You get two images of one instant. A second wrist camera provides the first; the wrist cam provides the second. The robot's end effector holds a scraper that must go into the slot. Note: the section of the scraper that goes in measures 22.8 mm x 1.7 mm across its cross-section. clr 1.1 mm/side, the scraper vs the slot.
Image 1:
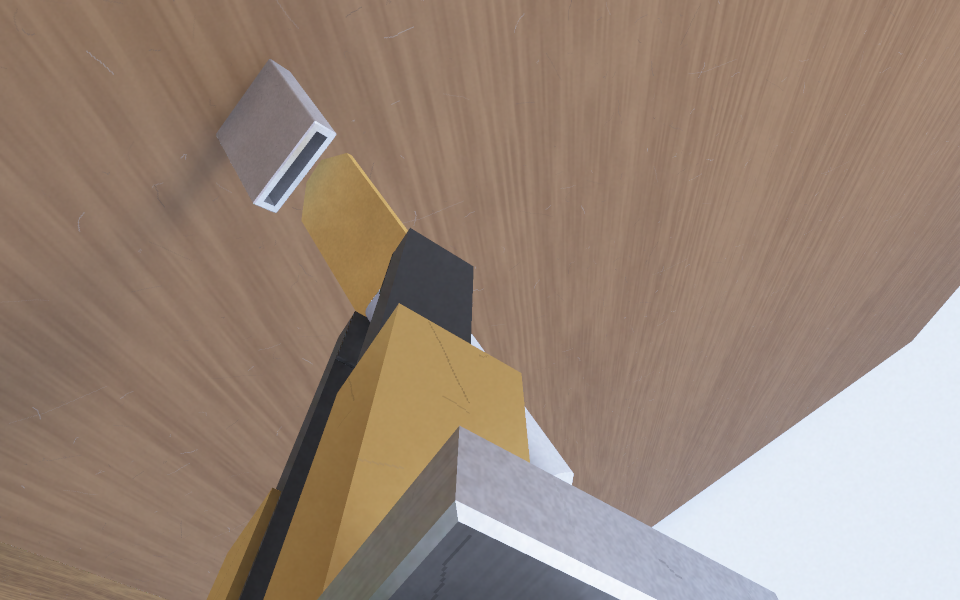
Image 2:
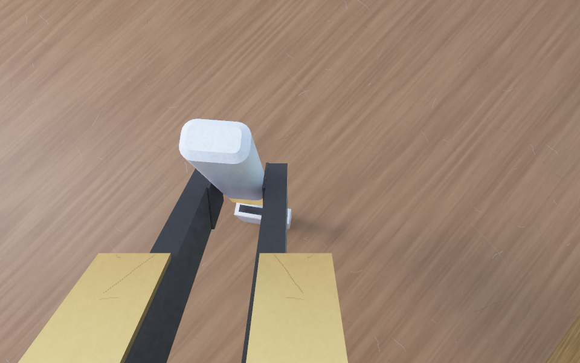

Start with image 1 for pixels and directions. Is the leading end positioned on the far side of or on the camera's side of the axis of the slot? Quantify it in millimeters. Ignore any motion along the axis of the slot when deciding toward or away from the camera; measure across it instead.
1.3 mm to the far side
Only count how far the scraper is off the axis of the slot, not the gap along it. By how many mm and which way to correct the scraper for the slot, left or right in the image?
4.2 mm left
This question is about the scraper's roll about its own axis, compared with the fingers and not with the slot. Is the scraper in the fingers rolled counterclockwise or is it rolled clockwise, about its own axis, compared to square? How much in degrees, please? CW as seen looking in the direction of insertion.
5° clockwise
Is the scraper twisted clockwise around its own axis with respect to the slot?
No
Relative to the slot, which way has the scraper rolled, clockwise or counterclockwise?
Counterclockwise
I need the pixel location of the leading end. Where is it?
x=314, y=171
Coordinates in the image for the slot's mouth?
x=295, y=169
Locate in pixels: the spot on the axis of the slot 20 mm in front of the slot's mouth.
x=322, y=212
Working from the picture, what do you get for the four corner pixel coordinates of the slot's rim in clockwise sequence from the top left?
x=316, y=131, x=327, y=137, x=274, y=206, x=263, y=201
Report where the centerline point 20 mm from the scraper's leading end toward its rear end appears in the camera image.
x=343, y=215
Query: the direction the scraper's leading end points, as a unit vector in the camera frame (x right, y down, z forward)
[-0.52, -0.66, 0.54]
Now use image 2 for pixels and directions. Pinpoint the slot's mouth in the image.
x=262, y=211
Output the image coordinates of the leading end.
x=257, y=204
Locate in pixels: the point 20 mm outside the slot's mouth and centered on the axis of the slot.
x=259, y=206
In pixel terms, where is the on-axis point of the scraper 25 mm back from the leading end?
x=252, y=196
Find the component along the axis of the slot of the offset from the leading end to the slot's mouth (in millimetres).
3.3
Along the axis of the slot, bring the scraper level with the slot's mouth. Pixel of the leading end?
x=257, y=205
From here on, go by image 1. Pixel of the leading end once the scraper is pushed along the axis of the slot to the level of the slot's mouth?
x=310, y=165
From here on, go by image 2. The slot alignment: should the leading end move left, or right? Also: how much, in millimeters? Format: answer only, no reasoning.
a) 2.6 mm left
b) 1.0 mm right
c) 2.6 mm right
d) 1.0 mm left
c
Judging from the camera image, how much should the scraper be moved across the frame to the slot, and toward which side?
2.6 mm toward the right
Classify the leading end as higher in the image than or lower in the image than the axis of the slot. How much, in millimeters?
3.5 mm higher
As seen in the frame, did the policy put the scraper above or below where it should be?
Above
